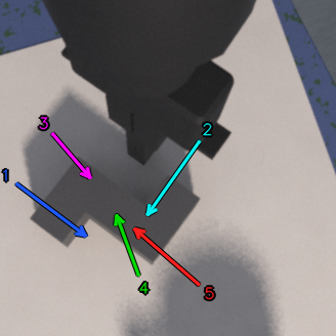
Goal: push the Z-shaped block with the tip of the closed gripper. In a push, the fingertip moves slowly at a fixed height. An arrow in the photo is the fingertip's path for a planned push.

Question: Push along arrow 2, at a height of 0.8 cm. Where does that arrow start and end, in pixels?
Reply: From (199, 141) to (147, 214)

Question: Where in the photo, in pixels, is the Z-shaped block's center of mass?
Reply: (116, 212)

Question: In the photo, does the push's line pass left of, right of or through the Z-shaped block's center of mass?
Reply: Right of it

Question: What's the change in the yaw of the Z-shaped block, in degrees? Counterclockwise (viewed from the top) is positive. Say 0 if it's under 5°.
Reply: -19
